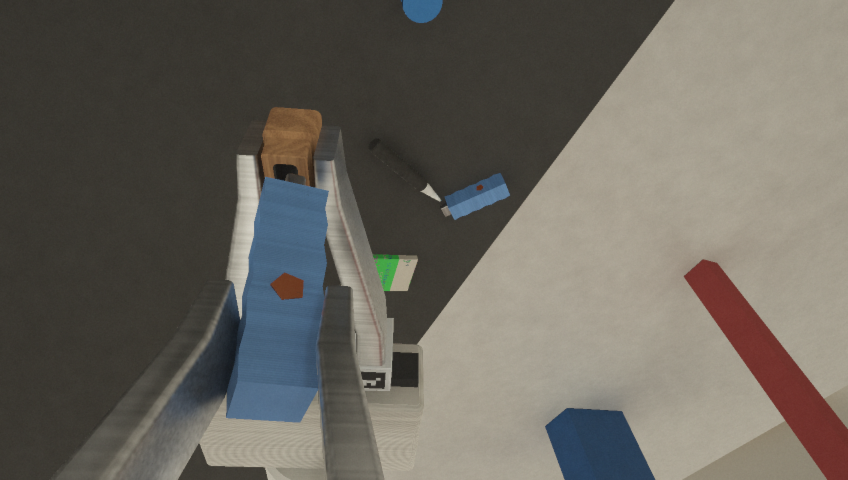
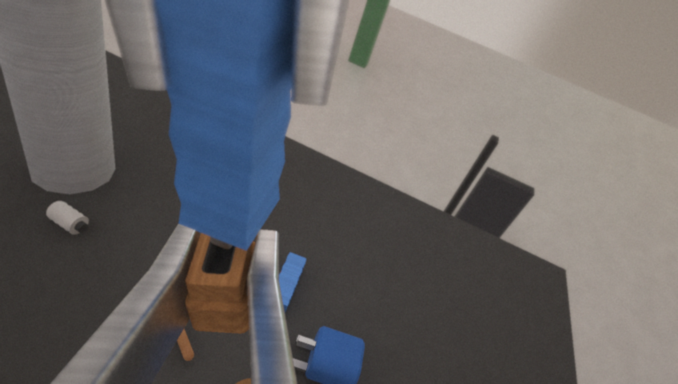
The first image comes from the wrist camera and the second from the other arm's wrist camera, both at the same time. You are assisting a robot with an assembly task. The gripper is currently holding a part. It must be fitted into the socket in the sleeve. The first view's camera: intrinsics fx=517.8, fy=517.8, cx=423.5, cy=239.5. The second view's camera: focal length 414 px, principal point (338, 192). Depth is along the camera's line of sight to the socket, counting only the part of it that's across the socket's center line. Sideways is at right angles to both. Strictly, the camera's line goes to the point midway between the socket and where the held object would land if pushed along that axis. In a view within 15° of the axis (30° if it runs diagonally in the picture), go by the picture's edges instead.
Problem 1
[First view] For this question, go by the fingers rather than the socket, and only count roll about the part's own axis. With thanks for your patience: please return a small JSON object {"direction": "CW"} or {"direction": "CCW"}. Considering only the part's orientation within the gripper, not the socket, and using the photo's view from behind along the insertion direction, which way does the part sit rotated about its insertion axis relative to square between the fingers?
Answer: {"direction": "CW"}
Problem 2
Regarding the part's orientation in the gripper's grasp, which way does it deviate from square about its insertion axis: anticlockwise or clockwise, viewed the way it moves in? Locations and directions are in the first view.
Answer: Clockwise
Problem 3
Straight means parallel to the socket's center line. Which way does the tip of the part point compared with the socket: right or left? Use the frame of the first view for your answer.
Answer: Left
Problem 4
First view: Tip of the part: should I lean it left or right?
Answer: Right.
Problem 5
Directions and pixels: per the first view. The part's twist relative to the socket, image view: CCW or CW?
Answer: CW
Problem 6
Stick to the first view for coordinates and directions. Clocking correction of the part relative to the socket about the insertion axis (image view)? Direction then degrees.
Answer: CCW 17 deg
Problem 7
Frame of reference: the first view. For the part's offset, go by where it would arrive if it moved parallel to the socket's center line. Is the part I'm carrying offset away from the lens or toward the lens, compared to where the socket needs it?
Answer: It's offset toward the lens.
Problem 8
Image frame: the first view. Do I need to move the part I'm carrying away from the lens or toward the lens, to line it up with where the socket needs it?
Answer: I need to move it away from the lens.
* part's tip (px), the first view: (292, 189)
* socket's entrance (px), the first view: (287, 182)
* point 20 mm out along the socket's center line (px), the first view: (275, 229)
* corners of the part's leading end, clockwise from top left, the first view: (287, 172), (306, 176), (296, 205), (279, 202)
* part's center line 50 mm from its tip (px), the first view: (278, 333)
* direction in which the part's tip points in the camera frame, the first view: [-0.10, -0.74, 0.66]
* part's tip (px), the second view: (231, 229)
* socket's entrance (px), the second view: (220, 250)
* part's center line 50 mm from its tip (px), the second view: (236, 53)
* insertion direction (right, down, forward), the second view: [-0.10, 0.71, 0.70]
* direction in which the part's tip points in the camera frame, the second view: [-0.20, 0.70, 0.69]
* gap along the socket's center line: 6 mm
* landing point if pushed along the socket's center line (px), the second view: (233, 243)
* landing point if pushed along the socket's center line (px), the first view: (295, 176)
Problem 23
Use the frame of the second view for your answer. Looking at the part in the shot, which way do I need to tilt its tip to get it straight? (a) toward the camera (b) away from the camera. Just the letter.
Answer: a
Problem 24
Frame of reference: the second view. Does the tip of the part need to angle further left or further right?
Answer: Further right
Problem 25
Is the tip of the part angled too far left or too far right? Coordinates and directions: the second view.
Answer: Too far left
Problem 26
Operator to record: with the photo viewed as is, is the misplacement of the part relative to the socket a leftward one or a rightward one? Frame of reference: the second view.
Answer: Rightward
